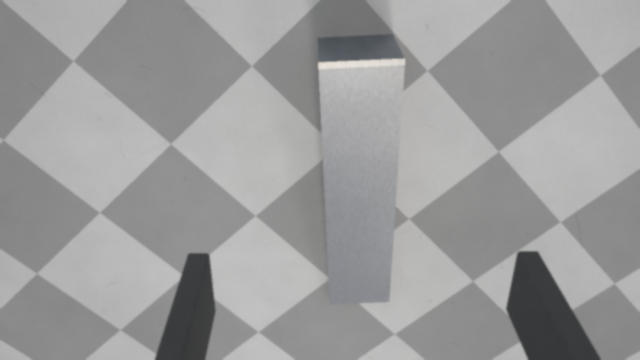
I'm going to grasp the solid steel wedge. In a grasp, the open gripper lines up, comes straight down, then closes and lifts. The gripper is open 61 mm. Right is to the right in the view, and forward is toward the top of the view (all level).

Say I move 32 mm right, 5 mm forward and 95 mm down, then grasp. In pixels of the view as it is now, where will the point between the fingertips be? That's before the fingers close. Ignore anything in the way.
(433, 95)

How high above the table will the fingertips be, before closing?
11 mm

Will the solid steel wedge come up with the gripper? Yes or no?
No
